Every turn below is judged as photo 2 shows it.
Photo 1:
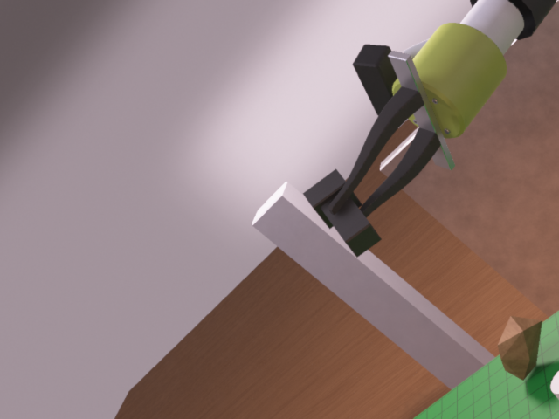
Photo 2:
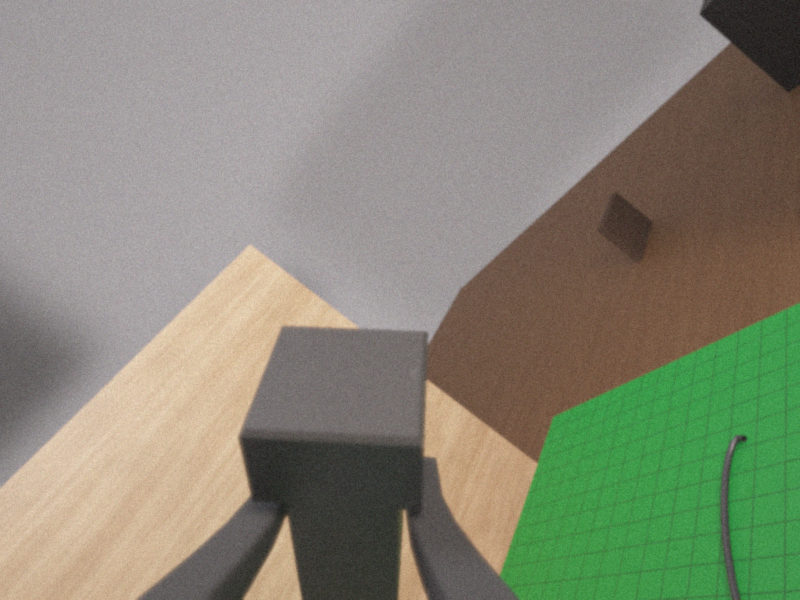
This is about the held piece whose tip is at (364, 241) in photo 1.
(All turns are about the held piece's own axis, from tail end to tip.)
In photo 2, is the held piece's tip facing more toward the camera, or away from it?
Away
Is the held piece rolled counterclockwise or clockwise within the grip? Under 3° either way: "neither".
Clockwise
